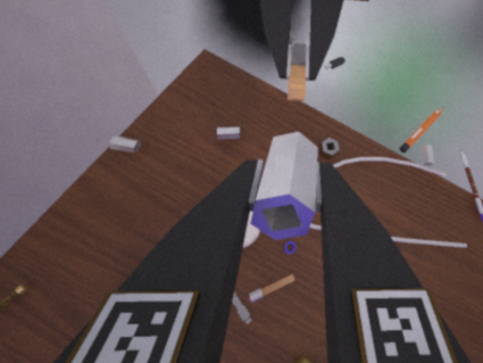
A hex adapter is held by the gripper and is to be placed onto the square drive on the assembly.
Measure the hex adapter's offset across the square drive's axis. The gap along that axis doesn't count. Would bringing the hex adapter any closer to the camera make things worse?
No

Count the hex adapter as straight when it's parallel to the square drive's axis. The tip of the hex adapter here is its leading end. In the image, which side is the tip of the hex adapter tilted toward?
Right

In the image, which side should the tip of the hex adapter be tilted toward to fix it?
Left

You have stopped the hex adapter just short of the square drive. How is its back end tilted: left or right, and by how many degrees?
Left, 3°

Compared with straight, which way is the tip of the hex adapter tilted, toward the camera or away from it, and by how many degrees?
Toward the camera, 5°

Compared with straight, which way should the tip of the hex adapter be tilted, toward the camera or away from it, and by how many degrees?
Away from the camera, 5°

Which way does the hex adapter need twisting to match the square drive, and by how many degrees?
Clockwise, 19°
